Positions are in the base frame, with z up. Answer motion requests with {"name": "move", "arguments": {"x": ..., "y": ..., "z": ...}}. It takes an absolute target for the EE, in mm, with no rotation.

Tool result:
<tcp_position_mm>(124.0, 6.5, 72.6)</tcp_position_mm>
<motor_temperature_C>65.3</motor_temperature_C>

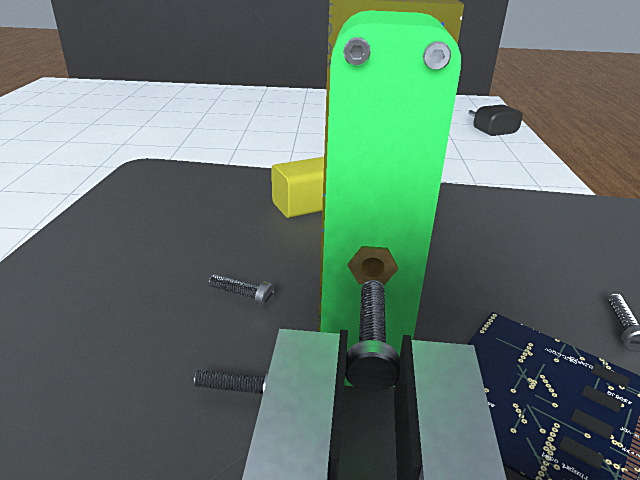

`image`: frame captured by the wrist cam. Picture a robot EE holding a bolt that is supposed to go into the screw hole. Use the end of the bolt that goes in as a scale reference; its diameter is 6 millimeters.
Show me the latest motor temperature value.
65.3 C
